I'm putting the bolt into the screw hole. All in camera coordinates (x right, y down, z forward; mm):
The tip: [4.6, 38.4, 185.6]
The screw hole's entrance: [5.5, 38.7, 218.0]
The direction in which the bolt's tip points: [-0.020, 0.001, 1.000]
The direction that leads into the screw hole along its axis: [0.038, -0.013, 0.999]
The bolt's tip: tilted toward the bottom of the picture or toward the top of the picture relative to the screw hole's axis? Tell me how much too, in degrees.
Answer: down, 1 deg
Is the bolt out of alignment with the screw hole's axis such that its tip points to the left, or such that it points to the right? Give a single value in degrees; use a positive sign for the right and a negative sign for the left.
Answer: -3
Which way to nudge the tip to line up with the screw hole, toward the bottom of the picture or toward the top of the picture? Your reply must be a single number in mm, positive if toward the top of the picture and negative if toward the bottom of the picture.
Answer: -1
